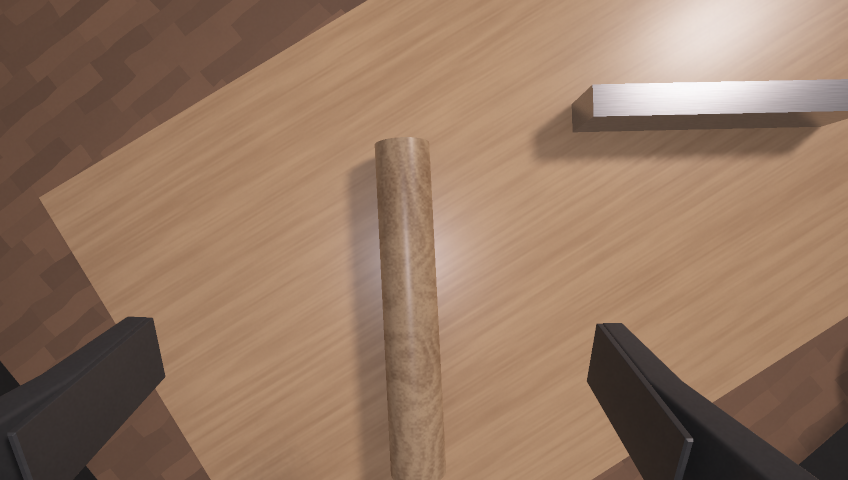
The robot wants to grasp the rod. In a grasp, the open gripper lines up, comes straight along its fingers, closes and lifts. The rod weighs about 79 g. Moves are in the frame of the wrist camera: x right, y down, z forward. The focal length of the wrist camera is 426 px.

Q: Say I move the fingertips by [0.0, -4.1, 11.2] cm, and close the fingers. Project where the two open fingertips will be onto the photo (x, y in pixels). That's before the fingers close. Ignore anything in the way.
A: [294, 213] and [506, 217]

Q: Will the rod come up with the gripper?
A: No.

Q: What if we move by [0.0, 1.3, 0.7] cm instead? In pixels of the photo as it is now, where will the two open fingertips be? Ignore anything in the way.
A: [175, 389] and [581, 394]

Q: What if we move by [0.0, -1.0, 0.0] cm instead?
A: [160, 307] and [590, 312]
